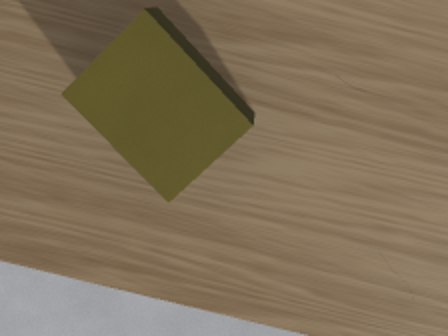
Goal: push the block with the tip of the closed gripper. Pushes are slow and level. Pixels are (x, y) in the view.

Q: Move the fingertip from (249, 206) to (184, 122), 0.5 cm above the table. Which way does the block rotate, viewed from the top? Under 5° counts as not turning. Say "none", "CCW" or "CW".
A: none
